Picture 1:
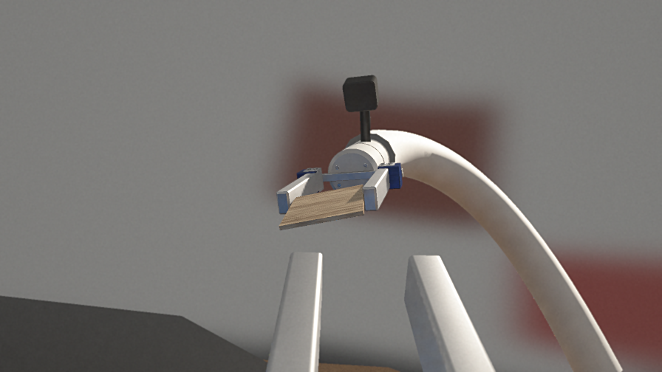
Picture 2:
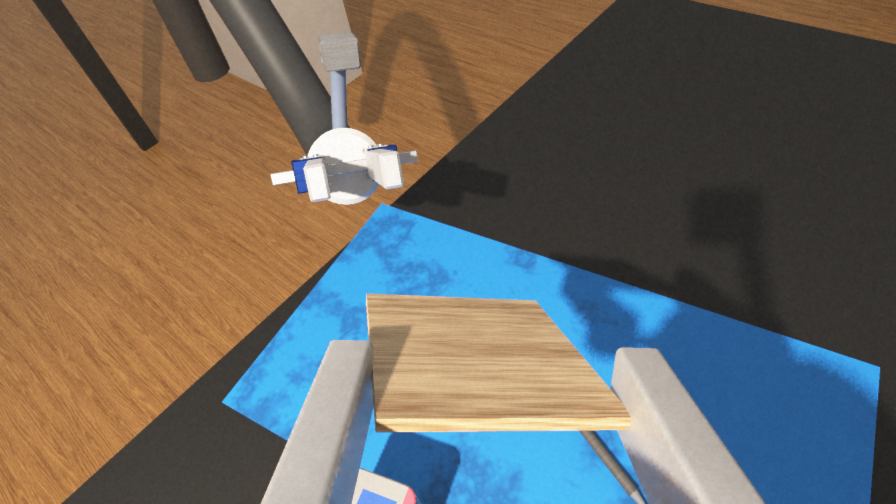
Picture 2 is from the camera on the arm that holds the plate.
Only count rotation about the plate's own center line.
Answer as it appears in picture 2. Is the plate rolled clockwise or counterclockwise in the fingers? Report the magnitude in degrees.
clockwise, 5°
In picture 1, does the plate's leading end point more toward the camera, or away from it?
toward
